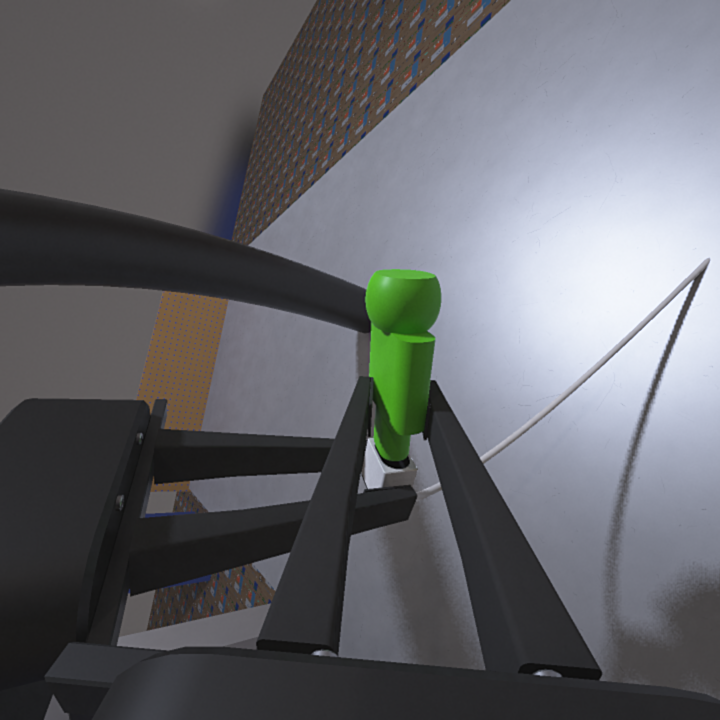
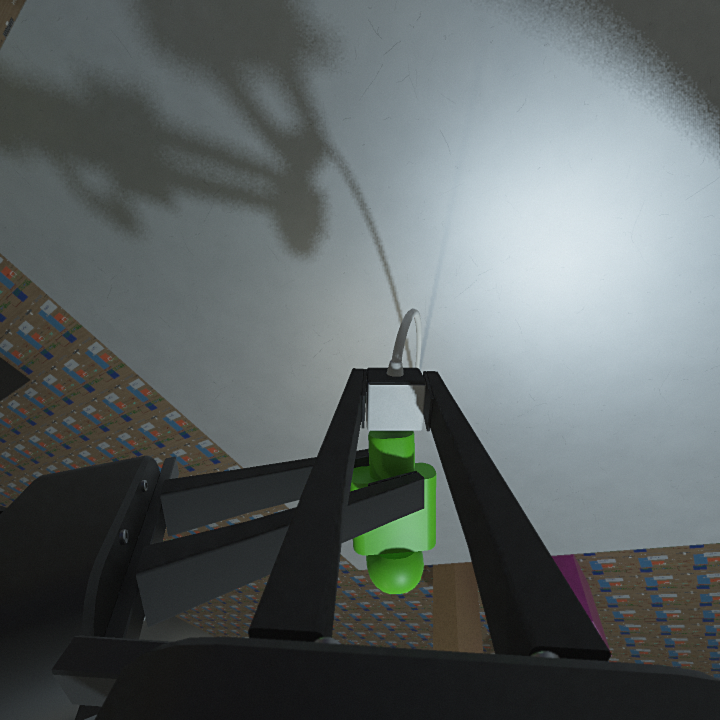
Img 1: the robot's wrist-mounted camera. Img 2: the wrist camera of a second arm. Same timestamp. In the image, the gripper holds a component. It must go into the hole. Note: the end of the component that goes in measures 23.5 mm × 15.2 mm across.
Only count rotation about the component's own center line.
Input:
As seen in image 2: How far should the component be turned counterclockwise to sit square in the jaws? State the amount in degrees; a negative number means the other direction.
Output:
+18

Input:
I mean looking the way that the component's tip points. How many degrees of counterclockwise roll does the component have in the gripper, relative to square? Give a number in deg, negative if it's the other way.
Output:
+18

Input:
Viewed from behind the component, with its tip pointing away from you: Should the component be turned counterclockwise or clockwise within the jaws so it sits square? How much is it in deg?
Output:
clockwise, 18 degrees
